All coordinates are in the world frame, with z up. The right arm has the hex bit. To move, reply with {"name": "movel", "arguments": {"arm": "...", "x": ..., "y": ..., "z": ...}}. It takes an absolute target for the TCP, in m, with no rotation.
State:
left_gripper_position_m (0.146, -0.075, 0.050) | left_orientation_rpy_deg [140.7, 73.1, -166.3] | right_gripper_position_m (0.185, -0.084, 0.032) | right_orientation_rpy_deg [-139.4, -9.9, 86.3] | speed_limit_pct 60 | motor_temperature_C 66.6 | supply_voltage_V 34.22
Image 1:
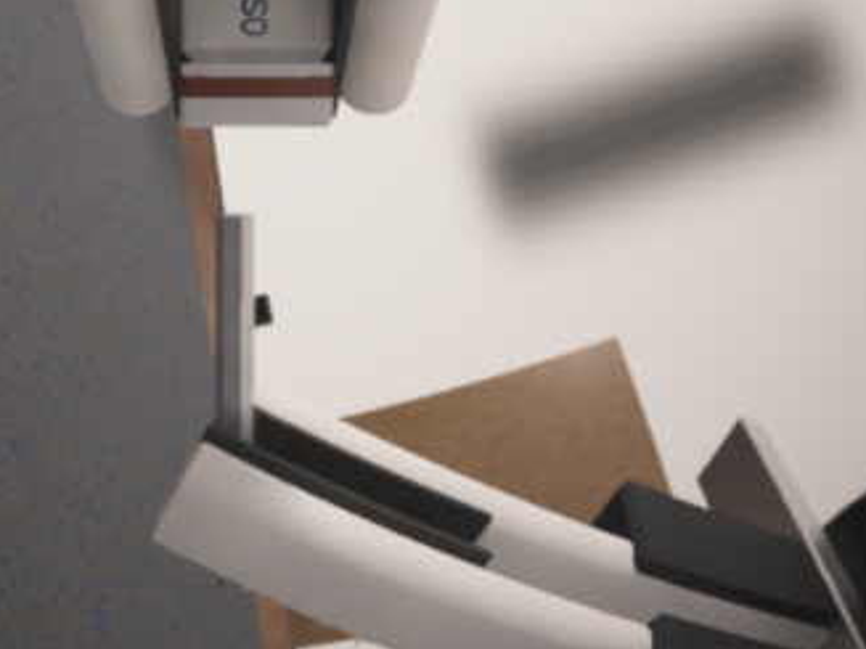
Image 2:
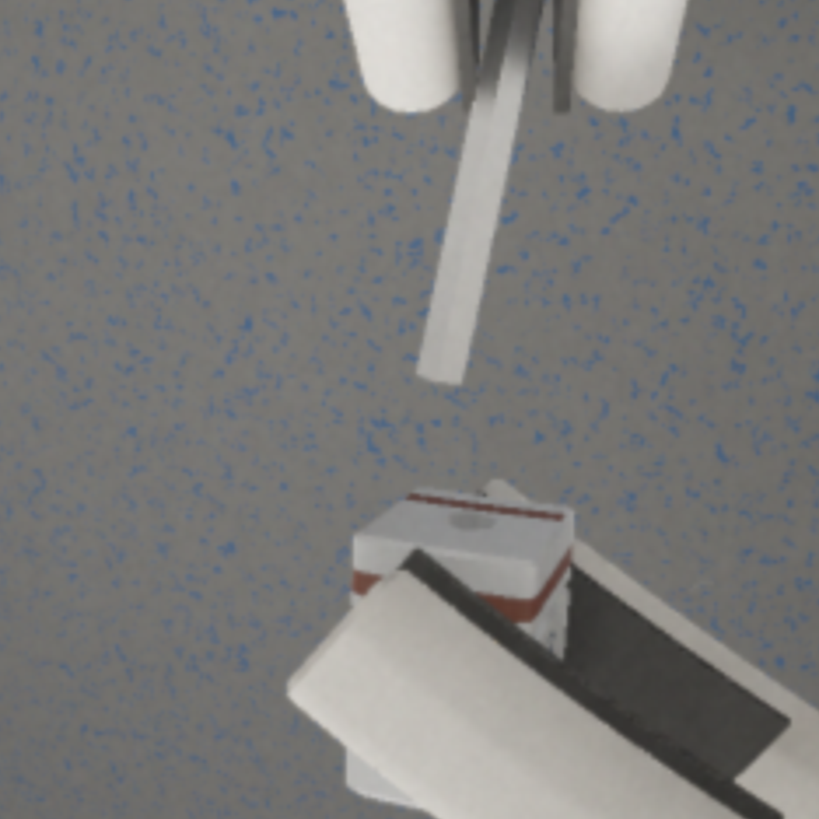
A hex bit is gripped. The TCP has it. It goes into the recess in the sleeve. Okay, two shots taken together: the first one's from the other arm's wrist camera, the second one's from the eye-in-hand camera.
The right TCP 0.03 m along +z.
{"name": "movel", "arguments": {"arm": "right", "x": 0.185, "y": -0.084, "z": 0.062}}
